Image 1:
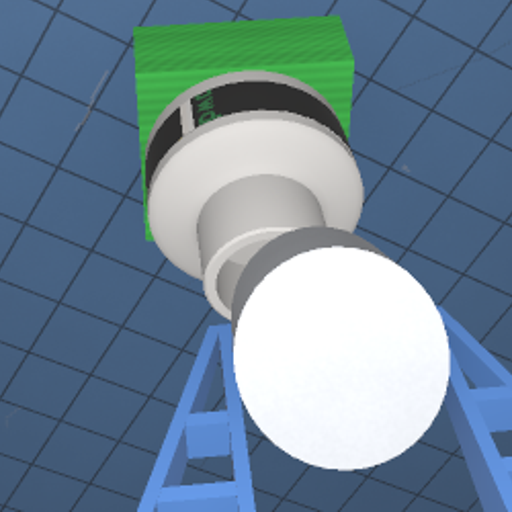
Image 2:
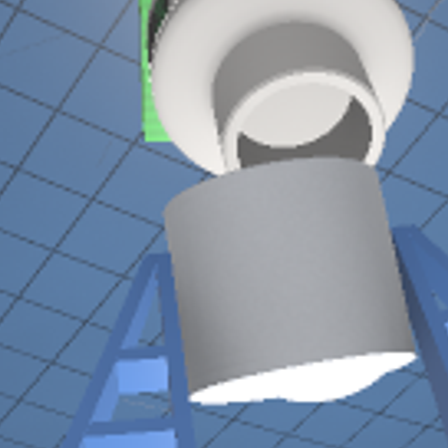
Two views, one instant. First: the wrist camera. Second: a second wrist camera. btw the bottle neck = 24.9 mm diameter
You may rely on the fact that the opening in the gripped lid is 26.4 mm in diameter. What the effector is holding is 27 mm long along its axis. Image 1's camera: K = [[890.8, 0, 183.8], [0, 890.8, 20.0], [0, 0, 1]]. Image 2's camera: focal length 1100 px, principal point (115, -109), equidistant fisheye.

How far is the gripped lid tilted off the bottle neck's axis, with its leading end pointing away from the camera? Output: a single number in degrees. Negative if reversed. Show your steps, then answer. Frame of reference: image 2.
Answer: If it were straight, the gripped lid would be seen about 37° from end-on
It's seen about 73° from end-on
Its tail end leans 73 - 37 = 36° away from the camera, so its leading end points toward the camera
Answer: -36
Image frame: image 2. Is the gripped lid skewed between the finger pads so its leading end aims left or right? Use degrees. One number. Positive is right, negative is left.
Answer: -2
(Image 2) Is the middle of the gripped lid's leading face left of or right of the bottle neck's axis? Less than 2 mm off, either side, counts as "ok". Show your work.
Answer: Leading end at (270, 196), bottle neck at (305, 142)
Gap along the axis ≈ 10.6 mm
Pushed straight on, it lands at (260, 154)
Its miss has a component of 46.1 px left
Scale that way ≈ 6.78 px/mm
Offset = 46.1 / 6.78 = 6.8 mm
Answer: left
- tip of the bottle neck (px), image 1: (271, 280)
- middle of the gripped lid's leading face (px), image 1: (320, 316)
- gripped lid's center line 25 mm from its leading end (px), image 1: (339, 354)
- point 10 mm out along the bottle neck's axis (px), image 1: (280, 323)
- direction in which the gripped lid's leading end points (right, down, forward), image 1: [0.04, 0.12, 0.99]
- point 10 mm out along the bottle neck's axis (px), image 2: (317, 180)
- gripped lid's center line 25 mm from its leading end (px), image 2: (301, 369)
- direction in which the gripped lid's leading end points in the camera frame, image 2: [-0.12, -0.82, 0.56]
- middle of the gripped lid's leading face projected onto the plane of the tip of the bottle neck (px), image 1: (308, 271)
